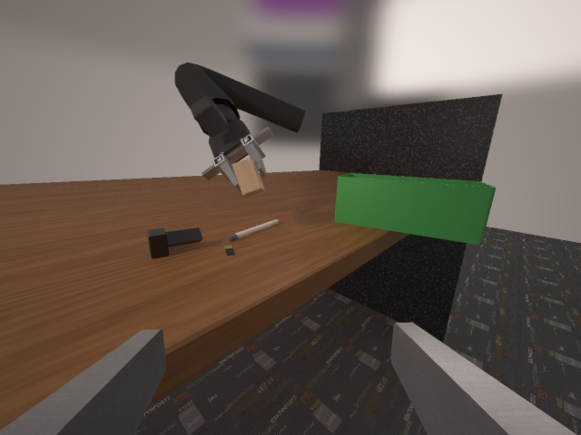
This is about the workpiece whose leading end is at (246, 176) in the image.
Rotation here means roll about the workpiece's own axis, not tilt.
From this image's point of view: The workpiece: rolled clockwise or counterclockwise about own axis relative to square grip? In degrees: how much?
clockwise, 14 degrees
